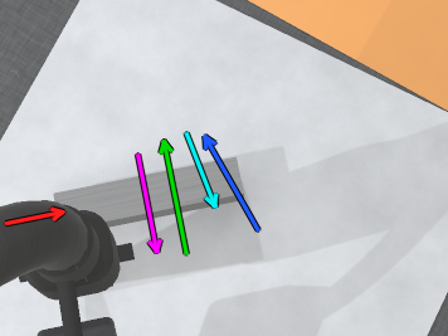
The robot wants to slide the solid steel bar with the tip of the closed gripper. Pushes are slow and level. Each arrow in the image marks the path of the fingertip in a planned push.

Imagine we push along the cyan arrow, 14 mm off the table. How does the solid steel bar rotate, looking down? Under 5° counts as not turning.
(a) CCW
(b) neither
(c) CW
c
